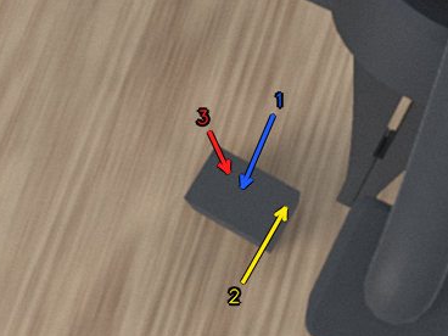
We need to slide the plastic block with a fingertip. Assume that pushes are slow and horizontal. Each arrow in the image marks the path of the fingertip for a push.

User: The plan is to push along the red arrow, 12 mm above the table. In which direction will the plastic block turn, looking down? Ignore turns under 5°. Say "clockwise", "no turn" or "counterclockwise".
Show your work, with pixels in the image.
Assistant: The push goes from [209, 132] to [228, 171].
In the image, it goes mostly down.
The center of mass is at [244, 201].
The push's line passes through the center of mass.
Pushing down, through the center of mass, slides it with almost no turn.
Answer: no turn
